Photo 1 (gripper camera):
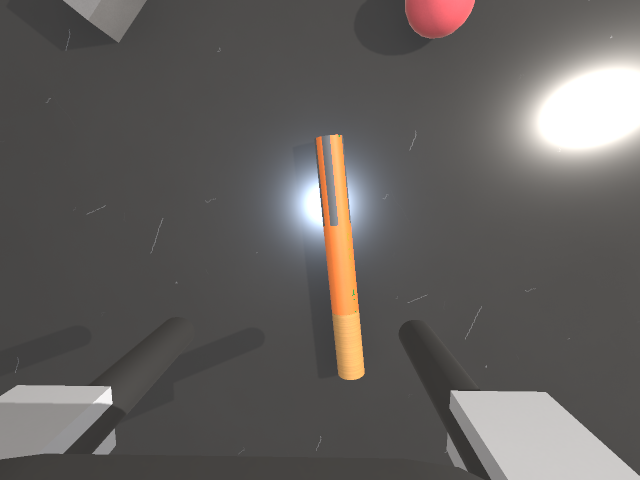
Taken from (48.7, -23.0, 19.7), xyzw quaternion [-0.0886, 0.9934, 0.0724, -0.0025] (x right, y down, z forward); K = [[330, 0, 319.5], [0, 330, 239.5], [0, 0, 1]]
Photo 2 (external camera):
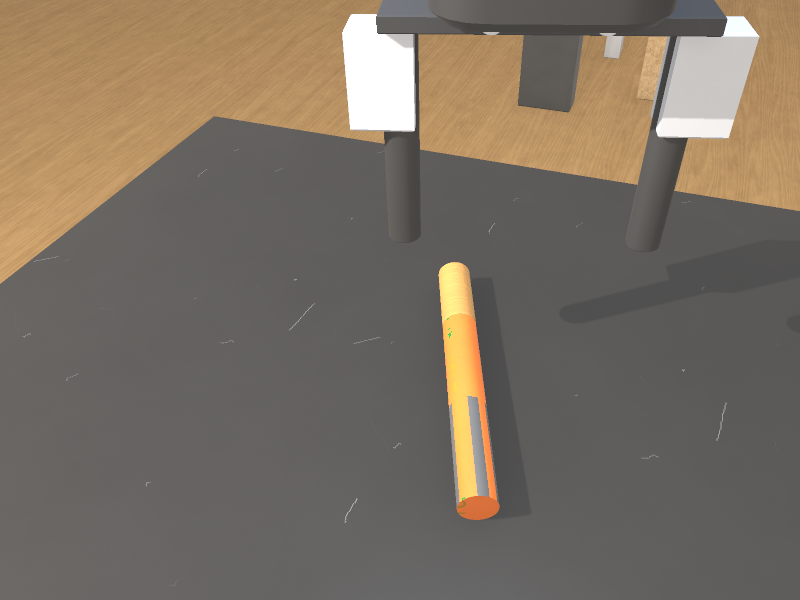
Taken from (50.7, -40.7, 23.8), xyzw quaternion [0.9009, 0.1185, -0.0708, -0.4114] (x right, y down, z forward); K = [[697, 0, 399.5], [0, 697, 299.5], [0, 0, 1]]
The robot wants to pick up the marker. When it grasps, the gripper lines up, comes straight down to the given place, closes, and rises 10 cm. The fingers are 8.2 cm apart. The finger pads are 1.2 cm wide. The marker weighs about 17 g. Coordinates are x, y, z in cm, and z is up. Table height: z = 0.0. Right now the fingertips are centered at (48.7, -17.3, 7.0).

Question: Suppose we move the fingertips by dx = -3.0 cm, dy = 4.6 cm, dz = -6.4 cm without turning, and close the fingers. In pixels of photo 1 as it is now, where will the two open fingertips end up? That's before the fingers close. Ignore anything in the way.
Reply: (273, 366) and (406, 368)

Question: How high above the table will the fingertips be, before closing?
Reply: 0.6 cm

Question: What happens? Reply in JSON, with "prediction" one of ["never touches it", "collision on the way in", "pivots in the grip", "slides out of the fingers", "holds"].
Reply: {"prediction": "holds"}

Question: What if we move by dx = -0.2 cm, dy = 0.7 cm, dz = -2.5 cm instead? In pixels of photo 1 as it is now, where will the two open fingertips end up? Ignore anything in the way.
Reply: (218, 322) and (388, 324)

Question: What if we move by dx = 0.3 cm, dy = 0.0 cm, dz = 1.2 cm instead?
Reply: (174, 342) and (396, 344)

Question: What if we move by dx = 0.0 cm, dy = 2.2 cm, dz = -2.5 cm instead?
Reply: (209, 351) and (376, 353)
